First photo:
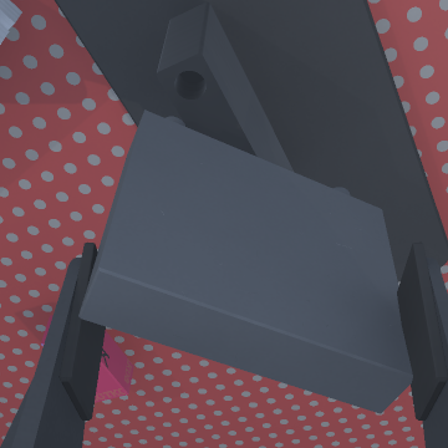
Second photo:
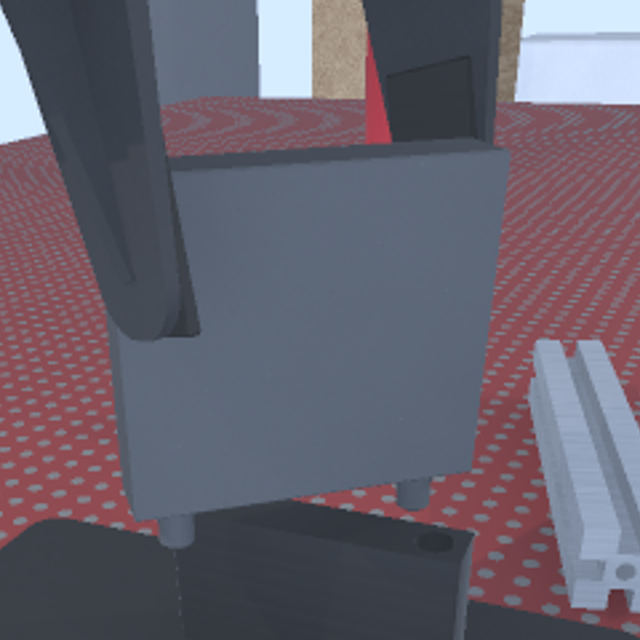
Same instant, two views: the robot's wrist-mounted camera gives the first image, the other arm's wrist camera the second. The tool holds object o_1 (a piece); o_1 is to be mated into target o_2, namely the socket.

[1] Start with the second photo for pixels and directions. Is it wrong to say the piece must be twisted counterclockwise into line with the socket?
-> Yes
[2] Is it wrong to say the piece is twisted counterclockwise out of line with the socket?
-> No
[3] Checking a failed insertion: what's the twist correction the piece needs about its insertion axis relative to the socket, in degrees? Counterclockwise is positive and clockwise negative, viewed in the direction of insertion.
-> -40°
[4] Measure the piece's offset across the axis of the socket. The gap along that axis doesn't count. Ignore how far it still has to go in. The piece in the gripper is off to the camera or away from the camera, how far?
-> To the camera, 5.3 mm.
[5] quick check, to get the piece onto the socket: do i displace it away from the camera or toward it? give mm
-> away from the camera, 5.3 mm
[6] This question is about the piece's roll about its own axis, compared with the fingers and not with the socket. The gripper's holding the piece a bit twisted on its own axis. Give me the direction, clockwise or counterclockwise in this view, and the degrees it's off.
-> Clockwise, 25°
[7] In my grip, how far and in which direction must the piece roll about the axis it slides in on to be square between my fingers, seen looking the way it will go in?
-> 25° counterclockwise
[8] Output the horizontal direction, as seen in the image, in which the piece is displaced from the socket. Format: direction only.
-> left
